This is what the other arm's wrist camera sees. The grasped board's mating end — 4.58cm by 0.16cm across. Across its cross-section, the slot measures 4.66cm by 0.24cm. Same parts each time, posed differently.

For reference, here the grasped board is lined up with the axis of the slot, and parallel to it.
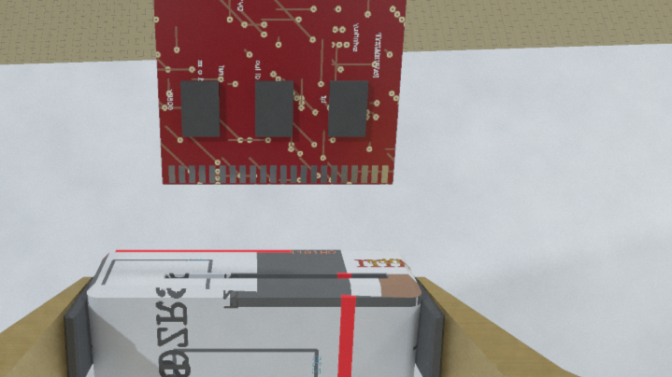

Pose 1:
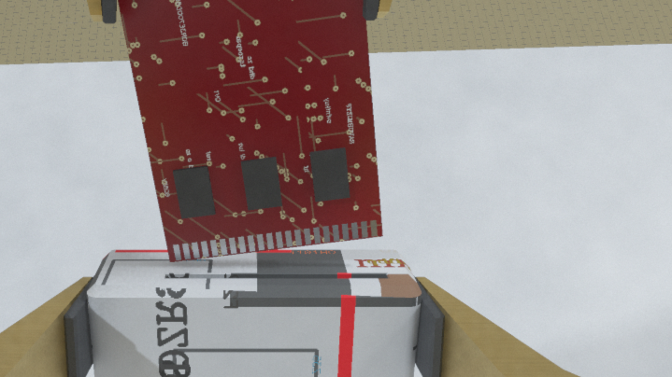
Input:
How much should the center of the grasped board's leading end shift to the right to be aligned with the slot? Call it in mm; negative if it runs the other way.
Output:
0.3
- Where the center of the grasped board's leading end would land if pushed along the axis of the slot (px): [275, 265]

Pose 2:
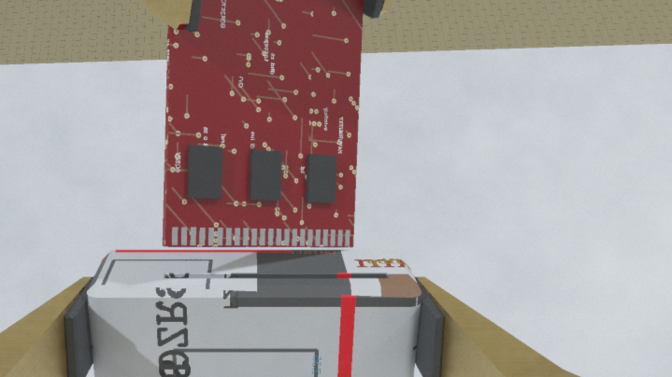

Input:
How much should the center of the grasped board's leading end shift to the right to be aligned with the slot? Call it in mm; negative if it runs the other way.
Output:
2.7
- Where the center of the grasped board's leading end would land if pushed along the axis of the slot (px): [263, 266]

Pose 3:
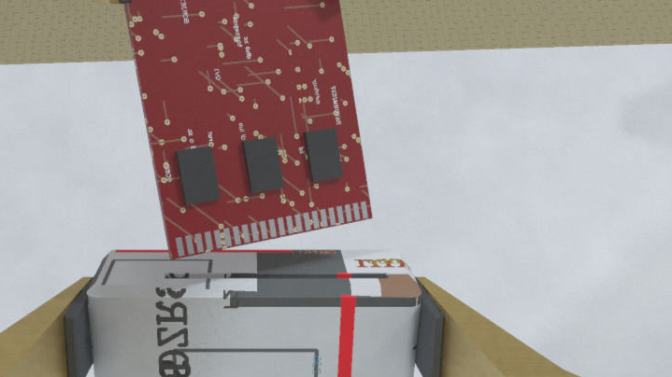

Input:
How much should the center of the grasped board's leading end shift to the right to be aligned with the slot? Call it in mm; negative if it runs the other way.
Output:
0.0
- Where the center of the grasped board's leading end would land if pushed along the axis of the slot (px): [276, 275]

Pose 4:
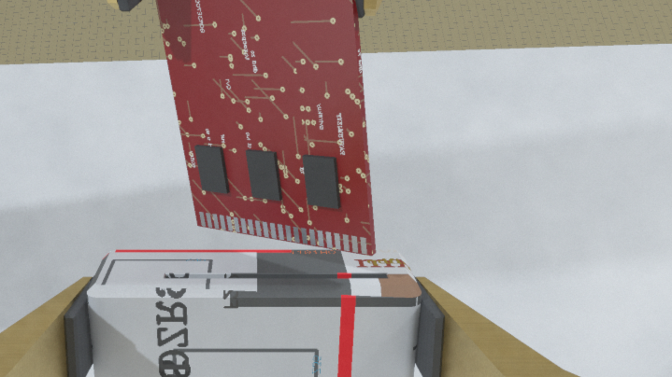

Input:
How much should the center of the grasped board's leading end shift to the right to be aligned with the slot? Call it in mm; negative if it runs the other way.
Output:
-0.7
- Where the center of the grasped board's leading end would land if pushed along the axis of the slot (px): [279, 260]

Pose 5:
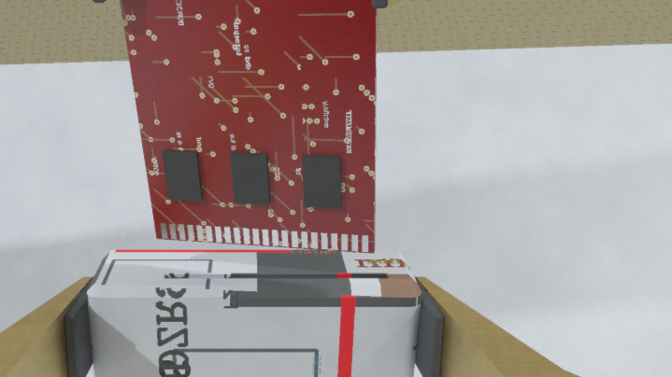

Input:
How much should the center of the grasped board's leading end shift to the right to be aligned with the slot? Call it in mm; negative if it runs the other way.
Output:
3.0
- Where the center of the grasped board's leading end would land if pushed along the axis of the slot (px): [261, 277]
